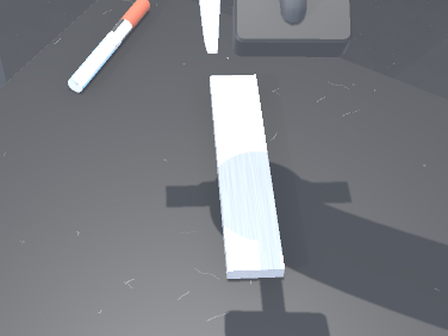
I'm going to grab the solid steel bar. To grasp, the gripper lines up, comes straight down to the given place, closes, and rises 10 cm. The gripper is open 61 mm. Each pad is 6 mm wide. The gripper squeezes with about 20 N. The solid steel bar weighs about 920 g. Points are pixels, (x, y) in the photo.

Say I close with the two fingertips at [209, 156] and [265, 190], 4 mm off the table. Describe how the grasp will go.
A finger hits the solid steel bar on the way in.
